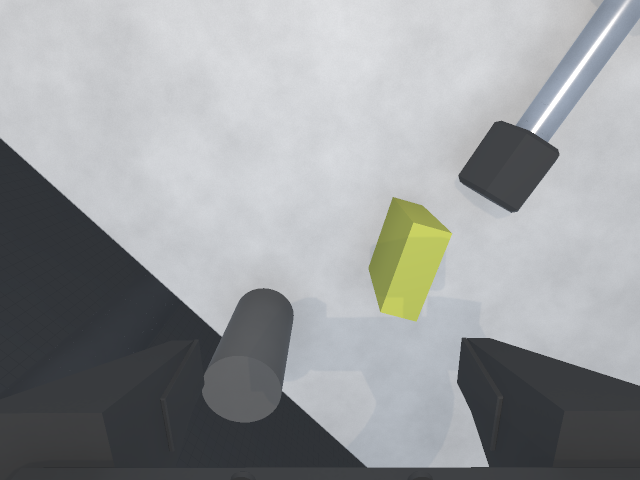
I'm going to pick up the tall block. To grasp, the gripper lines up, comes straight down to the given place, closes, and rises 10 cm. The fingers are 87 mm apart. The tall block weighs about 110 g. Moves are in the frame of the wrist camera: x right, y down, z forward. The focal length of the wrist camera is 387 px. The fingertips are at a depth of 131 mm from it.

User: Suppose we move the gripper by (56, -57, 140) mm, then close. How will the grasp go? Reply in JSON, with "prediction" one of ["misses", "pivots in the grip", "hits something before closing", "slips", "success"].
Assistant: {"prediction": "success"}
